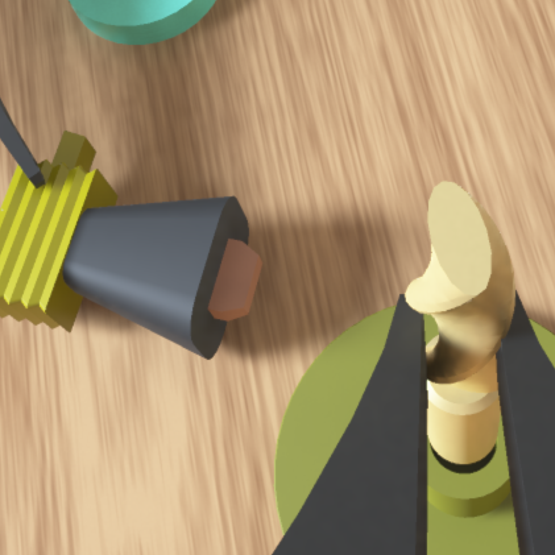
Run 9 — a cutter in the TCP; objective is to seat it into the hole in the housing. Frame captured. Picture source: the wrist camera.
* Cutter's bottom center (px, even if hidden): [462, 429]
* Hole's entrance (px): [463, 438]
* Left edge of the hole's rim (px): [429, 439]
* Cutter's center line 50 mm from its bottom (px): [461, 357]
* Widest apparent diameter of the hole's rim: 70 px
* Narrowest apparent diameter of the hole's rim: 67 px
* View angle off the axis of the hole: 10°
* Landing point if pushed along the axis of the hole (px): [463, 444]
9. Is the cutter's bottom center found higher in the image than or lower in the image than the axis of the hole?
Lower
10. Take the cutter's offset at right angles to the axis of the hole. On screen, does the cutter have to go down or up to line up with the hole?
Up
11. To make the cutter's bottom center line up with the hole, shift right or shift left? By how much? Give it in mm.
Right, 0.1 mm
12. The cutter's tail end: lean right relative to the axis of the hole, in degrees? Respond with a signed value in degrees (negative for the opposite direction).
0
